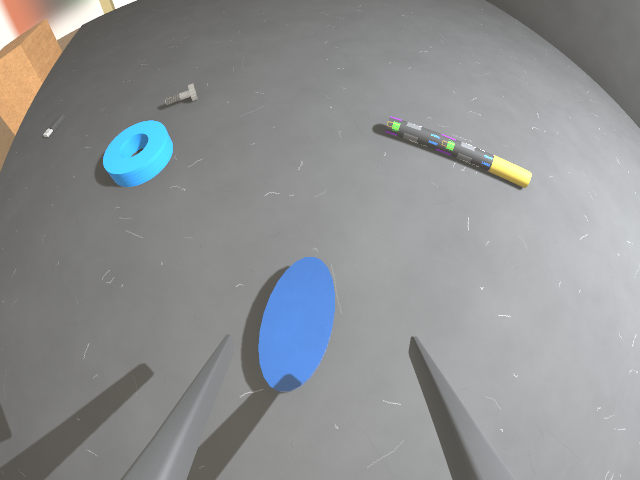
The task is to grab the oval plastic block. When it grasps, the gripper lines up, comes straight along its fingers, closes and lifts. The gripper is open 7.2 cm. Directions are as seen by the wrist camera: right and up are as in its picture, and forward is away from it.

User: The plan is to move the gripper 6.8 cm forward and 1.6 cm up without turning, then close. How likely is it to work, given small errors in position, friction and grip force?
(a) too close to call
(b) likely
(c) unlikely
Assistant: c
